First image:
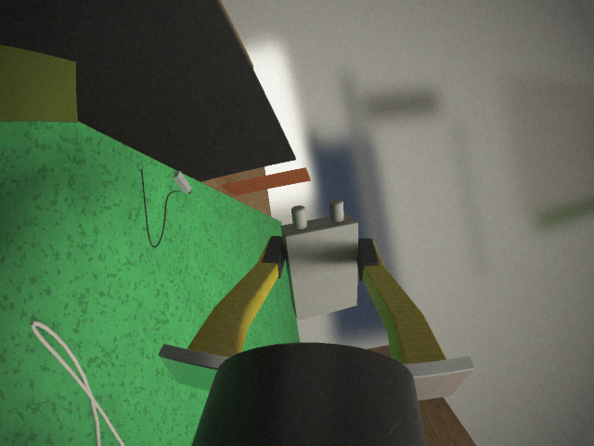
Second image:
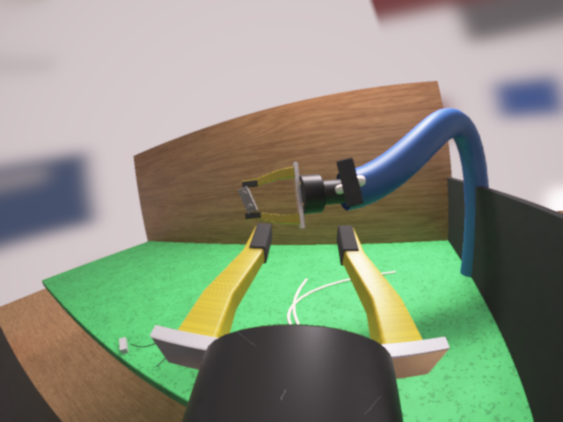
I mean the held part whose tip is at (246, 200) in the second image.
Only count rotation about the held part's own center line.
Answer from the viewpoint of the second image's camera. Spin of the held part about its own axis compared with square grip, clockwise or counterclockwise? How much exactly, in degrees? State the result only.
counterclockwise, 19°

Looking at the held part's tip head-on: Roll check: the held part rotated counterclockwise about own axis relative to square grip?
yes

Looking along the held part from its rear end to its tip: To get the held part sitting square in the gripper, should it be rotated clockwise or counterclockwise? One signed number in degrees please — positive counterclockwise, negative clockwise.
+19
